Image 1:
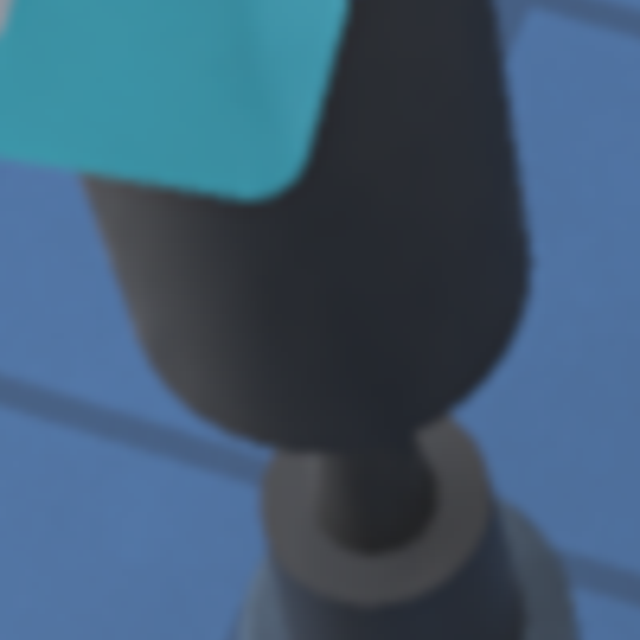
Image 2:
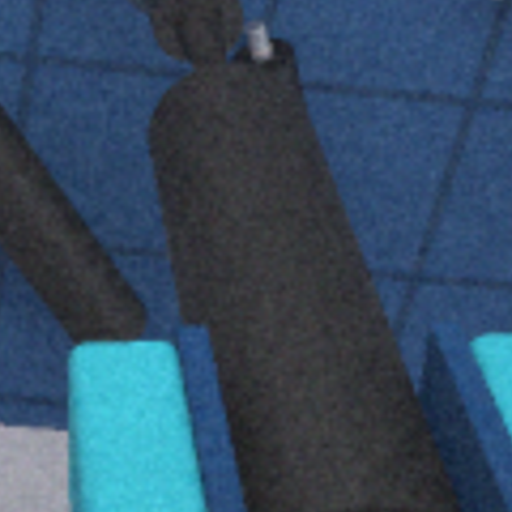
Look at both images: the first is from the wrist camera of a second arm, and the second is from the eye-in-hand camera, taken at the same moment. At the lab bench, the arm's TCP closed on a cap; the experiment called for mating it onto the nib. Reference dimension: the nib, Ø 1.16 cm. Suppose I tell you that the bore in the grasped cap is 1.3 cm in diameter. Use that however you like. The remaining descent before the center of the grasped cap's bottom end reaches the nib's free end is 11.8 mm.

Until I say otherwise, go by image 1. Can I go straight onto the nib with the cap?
Yes. It's lined up and straight, so push it straight on.
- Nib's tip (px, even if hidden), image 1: (350, 400)
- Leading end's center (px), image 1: (330, 274)
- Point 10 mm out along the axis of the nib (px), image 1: (323, 293)
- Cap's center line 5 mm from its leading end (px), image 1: (316, 214)
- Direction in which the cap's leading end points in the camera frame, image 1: [0.02, 0.41, 0.91]
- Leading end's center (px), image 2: (227, 130)
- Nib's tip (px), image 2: (210, 67)
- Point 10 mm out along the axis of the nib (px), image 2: (224, 116)
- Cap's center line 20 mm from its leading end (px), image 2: (262, 253)
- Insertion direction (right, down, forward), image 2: [0.01, -0.48, 0.87]
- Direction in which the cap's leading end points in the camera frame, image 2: [0.01, -0.48, 0.87]
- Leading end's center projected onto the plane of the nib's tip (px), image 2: (210, 71)
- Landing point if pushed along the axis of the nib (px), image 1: (362, 402)
